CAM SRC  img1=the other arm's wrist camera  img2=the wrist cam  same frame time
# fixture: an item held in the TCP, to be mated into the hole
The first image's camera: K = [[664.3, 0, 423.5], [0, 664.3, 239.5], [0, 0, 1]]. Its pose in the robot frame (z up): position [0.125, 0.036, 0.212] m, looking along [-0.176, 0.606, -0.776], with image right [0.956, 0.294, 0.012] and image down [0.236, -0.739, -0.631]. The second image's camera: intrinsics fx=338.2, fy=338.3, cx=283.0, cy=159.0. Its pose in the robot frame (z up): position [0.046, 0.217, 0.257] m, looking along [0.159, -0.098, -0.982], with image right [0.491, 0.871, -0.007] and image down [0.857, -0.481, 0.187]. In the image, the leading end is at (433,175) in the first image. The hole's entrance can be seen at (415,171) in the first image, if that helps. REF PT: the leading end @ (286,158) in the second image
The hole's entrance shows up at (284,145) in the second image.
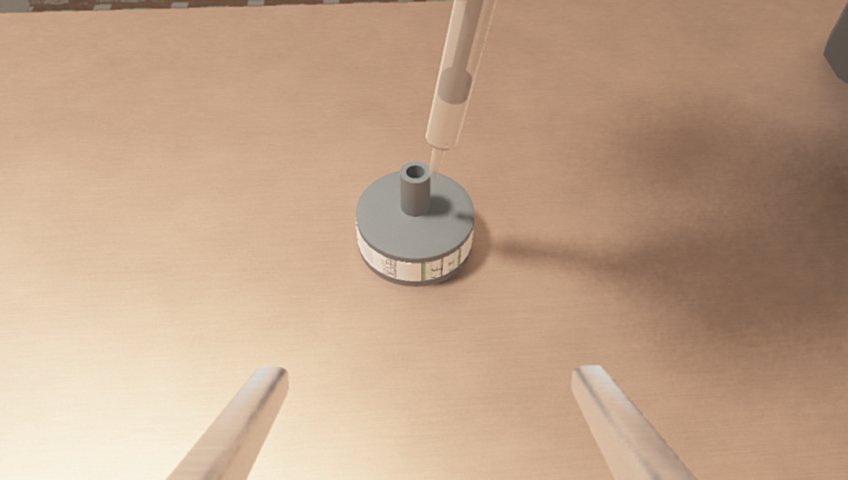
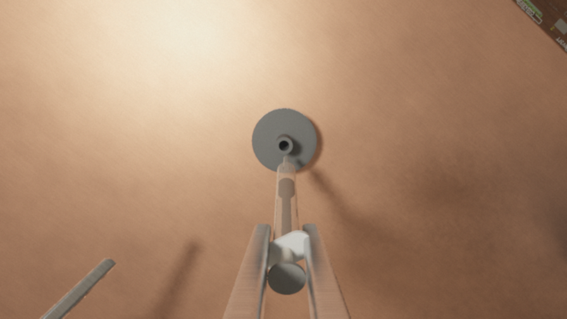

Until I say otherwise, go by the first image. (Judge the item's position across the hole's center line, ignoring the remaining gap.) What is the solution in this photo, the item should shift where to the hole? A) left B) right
A
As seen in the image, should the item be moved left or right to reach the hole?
Left
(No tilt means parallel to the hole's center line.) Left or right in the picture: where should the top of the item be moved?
Left
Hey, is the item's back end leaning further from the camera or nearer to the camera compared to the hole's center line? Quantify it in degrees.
Nearer, 7°
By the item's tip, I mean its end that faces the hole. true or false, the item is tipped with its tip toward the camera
false
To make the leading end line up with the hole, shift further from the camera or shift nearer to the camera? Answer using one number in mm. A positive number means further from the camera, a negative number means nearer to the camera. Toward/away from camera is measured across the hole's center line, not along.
4.4
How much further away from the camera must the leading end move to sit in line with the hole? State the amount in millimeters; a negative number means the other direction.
4.4
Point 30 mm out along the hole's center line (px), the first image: (415,107)
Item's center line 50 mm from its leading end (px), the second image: (286,193)
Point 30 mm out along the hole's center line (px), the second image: (283,153)
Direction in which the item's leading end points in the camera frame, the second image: [0.01, -0.36, 0.93]
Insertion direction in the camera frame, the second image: [0.01, -0.19, 0.98]
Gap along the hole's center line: 3.0 mm
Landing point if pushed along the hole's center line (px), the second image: (286,157)
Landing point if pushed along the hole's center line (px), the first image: (432,180)
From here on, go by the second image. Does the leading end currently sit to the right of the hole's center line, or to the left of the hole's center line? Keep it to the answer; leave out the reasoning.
Right
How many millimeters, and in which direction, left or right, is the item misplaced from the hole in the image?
1.5 mm, right
